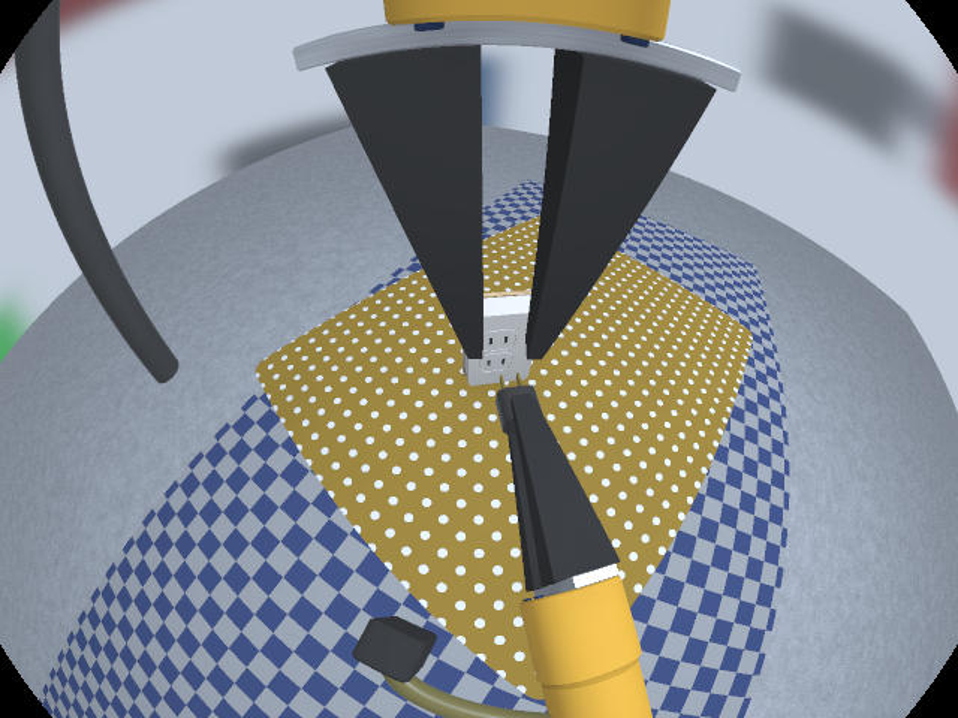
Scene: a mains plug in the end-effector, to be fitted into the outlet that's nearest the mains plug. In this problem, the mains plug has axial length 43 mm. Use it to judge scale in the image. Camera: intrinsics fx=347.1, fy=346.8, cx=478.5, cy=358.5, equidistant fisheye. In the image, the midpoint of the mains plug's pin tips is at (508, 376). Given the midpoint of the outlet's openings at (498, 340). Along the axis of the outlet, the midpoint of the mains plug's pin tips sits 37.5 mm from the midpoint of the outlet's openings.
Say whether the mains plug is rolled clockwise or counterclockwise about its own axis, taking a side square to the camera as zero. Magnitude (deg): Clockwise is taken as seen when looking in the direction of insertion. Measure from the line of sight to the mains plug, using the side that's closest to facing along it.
Hard to tell from this view: probably between 25° clockwise and 5° counterclockwise. I'd look again from closer, or from another side.
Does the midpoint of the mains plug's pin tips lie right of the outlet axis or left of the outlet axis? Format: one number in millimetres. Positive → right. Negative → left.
-0.1
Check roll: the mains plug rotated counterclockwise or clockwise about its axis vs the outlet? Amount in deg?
Unclear from this view: somewhere between 25° clockwise and 5° counterclockwise. I'd look again from closer, or from another side.
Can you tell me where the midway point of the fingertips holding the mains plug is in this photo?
(517, 407)
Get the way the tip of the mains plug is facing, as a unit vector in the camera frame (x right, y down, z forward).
[-0.18, -0.74, 0.65]
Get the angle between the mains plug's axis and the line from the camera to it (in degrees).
54°
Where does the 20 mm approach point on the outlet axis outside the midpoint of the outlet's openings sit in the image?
(503, 358)
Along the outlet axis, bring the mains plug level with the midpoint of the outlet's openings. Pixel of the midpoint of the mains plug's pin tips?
(498, 340)
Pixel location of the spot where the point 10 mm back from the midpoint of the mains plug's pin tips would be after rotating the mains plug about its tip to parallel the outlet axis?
(512, 386)
